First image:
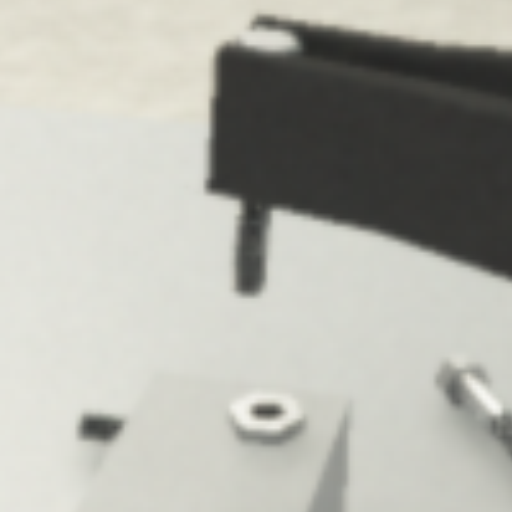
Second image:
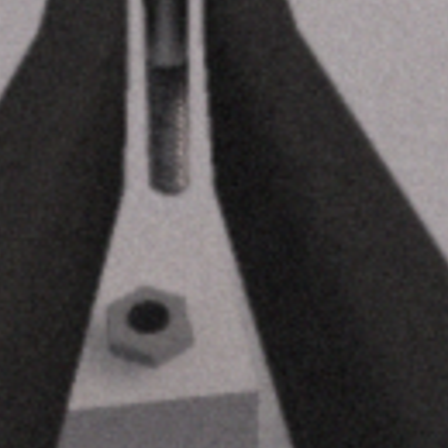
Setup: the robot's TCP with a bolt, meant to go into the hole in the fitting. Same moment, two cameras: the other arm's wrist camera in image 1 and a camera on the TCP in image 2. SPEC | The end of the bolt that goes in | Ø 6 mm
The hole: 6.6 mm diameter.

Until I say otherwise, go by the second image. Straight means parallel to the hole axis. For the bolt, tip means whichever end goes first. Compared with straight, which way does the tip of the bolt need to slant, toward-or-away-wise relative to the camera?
Toward the camera

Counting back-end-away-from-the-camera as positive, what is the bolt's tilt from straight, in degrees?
-3 degrees

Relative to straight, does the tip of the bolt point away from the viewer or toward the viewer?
away

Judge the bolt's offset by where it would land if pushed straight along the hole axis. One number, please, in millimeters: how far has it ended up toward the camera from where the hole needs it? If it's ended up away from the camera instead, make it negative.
-5.0 mm

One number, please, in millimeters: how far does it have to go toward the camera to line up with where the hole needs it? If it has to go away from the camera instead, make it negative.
+5.0 mm

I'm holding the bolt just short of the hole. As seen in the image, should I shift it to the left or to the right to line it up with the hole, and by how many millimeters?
To the left, 4.4 mm

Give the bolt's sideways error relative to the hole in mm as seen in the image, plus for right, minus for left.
+4.4 mm

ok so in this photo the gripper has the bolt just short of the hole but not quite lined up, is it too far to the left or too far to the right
too far to the right

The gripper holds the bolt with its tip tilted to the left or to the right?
The tip is tilted to the left.
